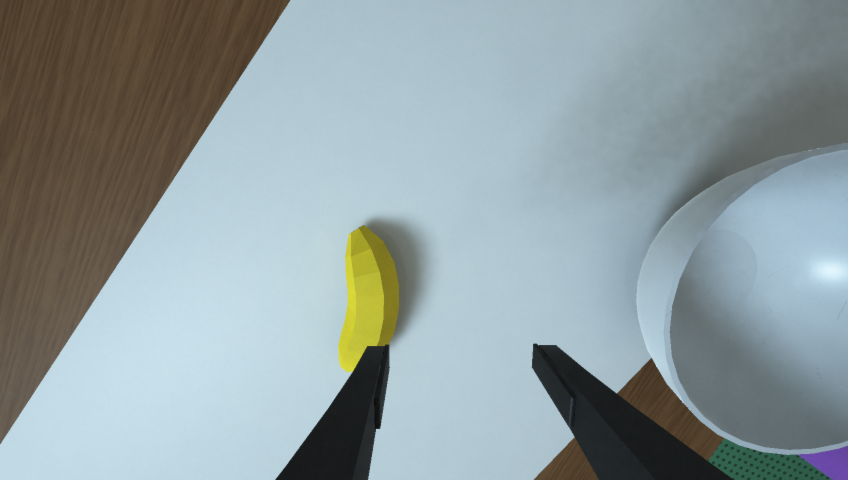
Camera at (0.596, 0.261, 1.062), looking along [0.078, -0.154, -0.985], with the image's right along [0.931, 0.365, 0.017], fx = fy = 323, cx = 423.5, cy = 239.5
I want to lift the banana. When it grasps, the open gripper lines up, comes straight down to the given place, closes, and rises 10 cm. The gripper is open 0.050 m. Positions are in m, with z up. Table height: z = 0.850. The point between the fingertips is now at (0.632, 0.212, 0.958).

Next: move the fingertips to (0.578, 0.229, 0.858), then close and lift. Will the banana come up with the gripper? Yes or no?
No

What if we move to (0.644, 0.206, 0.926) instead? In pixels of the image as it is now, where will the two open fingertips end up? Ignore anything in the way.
(417, 339) and (527, 338)

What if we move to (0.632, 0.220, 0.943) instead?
(400, 318) and (527, 317)

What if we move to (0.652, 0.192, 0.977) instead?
(424, 467) and (587, 465)

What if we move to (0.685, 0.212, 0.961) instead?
(530, 411) and (671, 409)

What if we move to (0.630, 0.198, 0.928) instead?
(381, 345) and (492, 345)

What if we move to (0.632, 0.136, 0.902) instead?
(351, 420) and (441, 419)

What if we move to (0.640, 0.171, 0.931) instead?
(381, 408) and (491, 407)
